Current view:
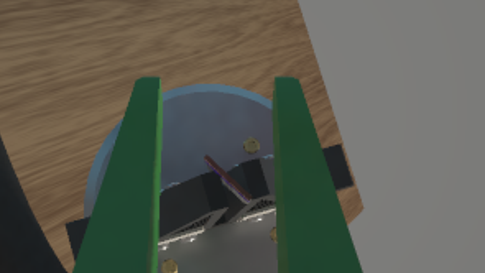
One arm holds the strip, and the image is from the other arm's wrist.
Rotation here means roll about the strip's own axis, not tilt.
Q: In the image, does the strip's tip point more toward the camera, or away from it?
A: toward
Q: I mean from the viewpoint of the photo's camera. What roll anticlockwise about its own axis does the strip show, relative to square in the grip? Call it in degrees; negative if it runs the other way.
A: 30
